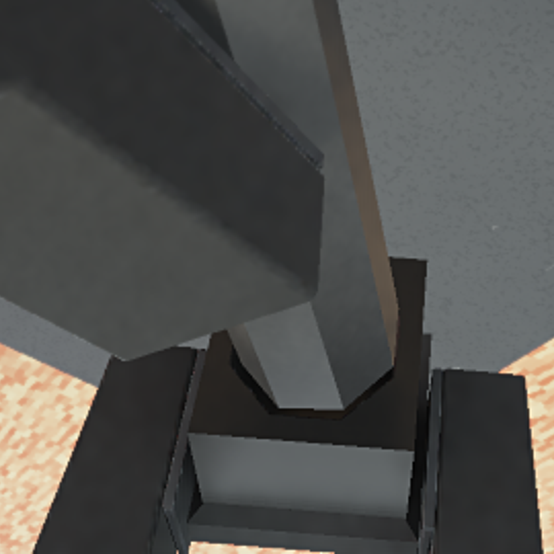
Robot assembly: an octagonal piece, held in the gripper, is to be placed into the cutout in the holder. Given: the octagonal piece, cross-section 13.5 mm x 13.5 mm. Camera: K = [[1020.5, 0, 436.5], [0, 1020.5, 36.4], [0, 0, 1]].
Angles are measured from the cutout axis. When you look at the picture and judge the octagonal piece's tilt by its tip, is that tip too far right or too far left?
The tip is too far right.
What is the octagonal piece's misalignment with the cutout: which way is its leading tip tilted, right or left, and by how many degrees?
Right, 8 degrees
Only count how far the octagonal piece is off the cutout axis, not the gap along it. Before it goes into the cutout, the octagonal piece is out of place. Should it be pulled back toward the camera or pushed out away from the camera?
Pushed out
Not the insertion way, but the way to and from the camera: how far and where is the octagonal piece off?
4 mm too close to the camera
